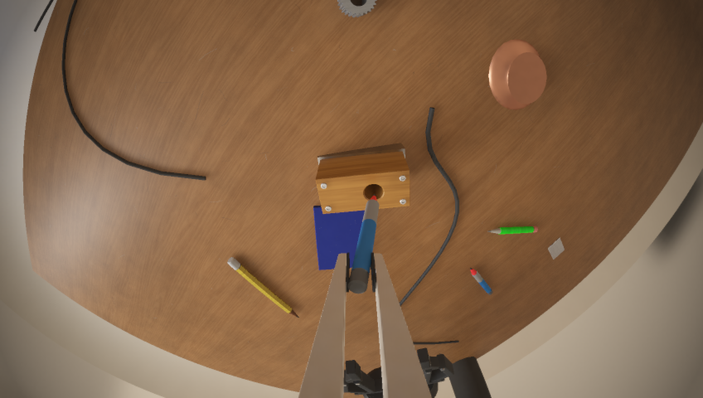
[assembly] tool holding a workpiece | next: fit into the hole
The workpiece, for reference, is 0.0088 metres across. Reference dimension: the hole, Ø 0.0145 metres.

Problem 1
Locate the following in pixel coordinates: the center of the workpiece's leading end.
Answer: x=374, y=194

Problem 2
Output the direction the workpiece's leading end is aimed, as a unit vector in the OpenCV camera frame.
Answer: [0.14, -0.48, 0.87]

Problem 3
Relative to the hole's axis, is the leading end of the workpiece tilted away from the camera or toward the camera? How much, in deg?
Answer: away, 7°

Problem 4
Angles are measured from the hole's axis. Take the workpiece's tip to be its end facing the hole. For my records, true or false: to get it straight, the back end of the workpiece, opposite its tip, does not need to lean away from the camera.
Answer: False

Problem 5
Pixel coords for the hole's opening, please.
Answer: x=373, y=192

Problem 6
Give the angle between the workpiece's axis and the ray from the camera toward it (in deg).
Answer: 27°

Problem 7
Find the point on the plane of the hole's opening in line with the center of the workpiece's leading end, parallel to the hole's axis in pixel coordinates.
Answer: x=374, y=190

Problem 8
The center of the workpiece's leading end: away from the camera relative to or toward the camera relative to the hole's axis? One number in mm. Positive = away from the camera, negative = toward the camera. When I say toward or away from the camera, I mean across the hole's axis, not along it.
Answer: -2

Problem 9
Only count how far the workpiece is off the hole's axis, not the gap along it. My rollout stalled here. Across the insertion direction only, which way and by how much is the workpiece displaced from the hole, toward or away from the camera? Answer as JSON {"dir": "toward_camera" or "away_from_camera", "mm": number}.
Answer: {"dir": "toward_camera", "mm": 2}

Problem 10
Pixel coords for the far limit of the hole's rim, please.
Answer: x=374, y=200

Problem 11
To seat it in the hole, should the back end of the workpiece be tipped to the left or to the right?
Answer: right

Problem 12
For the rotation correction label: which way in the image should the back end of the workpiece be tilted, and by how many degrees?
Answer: Right, 7°
